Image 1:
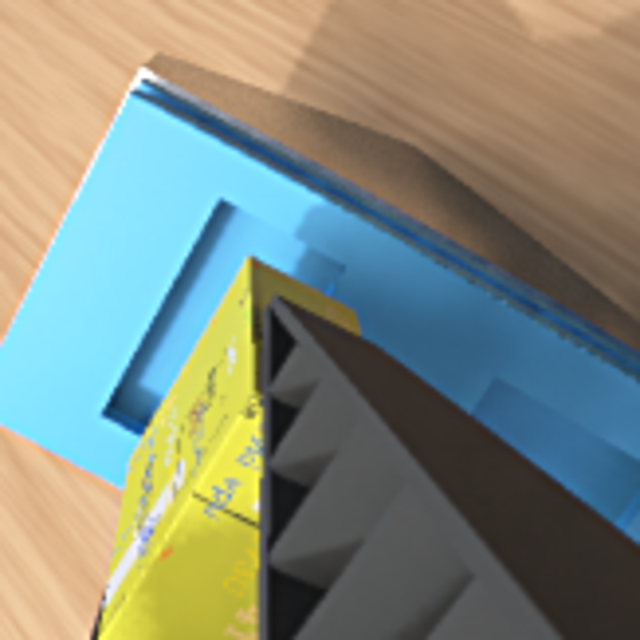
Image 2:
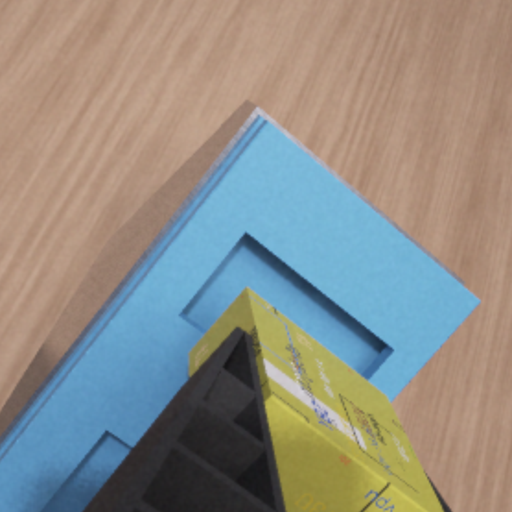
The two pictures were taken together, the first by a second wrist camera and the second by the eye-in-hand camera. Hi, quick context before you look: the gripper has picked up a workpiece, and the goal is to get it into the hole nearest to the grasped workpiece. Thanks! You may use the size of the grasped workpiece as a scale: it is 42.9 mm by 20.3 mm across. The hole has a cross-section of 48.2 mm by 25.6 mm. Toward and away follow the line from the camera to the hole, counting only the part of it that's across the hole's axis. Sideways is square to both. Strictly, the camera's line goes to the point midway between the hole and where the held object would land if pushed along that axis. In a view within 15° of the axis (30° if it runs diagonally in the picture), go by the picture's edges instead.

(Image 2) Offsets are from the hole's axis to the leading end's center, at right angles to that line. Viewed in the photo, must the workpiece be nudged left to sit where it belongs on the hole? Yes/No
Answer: No
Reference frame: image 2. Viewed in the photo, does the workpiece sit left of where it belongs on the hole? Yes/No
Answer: Yes
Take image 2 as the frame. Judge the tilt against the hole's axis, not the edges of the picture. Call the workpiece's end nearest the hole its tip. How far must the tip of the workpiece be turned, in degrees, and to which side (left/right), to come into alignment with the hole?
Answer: 4 degrees, left
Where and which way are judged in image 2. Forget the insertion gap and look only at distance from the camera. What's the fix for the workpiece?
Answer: Move it toward the camera.
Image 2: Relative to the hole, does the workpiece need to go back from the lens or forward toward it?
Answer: Forward toward the lens, 3.1 mm.
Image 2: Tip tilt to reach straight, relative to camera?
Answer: 3° away from the camera.
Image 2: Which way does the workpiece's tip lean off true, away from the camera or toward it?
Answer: Toward
